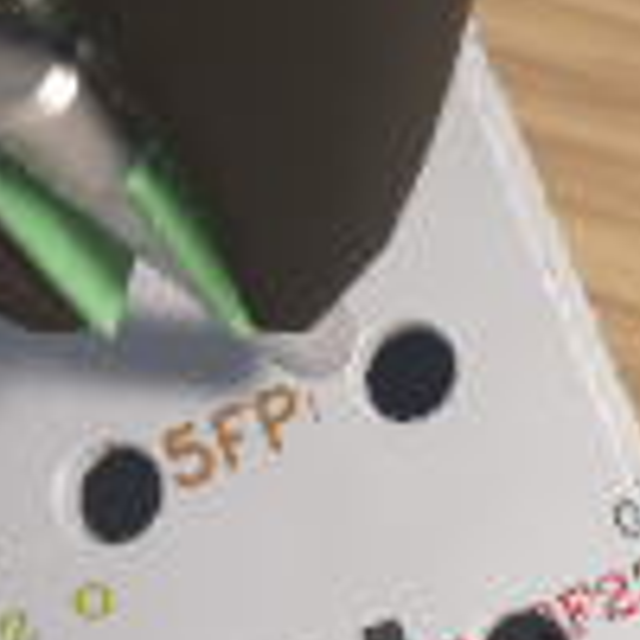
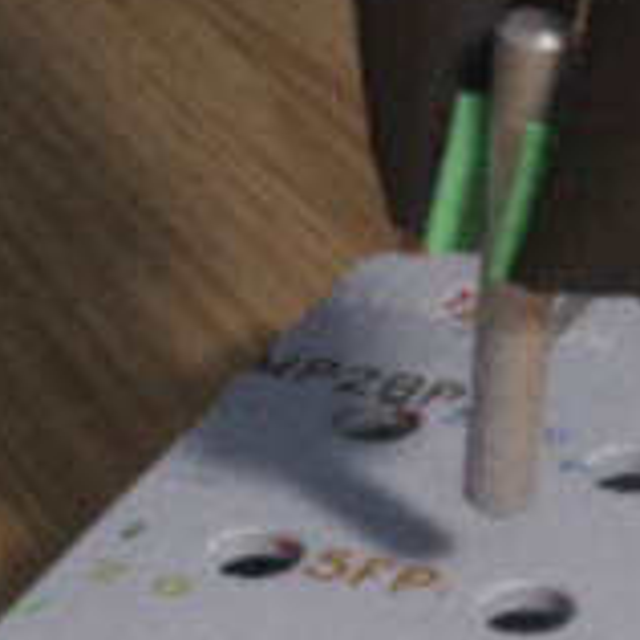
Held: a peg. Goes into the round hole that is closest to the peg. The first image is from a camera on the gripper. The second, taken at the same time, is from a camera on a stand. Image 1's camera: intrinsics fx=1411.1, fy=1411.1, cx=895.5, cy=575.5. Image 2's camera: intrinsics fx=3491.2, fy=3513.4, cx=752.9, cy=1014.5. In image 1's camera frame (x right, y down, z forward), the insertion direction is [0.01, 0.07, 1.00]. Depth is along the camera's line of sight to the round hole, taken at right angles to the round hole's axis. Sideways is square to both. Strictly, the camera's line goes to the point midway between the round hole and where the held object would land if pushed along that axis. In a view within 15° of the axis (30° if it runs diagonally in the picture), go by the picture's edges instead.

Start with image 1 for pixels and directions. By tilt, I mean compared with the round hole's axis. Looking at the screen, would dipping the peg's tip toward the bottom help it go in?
No
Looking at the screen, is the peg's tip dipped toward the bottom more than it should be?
Yes
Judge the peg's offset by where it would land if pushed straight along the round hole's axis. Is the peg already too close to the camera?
No
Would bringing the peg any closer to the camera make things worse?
No
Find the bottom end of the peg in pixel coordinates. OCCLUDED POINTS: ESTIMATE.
[318, 342]
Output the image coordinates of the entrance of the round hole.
[402, 370]
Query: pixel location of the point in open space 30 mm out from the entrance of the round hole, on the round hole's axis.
[261, 284]
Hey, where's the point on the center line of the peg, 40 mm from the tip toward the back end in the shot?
[102, 150]
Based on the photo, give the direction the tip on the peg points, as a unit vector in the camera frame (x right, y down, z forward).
[-0.07, 0.14, 0.99]
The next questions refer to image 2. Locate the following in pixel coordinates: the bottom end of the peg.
[498, 503]
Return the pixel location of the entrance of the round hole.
[526, 606]
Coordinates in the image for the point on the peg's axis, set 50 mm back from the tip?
[537, 37]
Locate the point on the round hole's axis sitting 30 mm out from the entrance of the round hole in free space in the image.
[518, 343]
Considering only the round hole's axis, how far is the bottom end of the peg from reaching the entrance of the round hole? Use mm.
10.6 mm
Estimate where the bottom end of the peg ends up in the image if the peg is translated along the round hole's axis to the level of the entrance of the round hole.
[501, 592]
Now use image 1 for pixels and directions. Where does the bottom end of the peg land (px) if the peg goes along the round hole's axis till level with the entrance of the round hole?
[363, 367]
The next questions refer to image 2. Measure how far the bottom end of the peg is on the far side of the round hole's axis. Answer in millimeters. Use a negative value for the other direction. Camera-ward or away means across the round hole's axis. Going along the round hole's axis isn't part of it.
+3.0
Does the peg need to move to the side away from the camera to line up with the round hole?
No
